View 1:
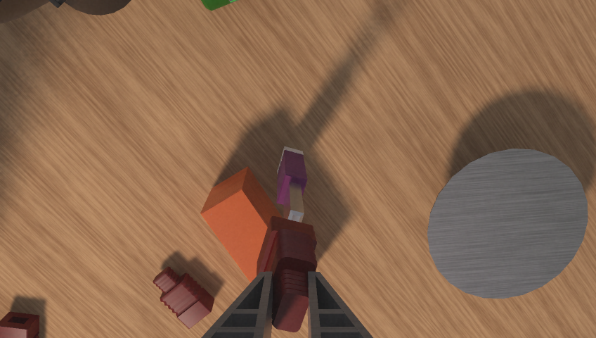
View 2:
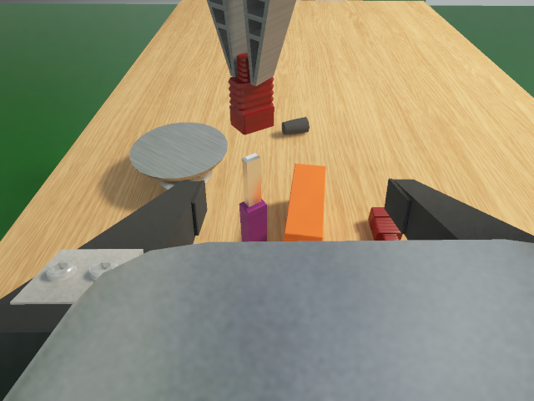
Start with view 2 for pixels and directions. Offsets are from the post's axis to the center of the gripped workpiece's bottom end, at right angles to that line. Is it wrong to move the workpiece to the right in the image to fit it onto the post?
Yes
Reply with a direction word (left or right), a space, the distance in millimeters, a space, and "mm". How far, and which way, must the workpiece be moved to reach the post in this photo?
left 1.3 mm
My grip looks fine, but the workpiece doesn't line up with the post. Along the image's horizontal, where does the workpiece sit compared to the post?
To the right of it.
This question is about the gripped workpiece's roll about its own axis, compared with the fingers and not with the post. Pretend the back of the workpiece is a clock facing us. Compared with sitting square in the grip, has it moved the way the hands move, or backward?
It has moved the way the hands move, 17°.
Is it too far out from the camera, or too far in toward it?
Too far in toward the camera, 5.2 mm.
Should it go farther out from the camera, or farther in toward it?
Farther out from the camera, 5.2 mm.
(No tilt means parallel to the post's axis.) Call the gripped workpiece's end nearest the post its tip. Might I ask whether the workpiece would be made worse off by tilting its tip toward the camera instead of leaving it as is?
Yes
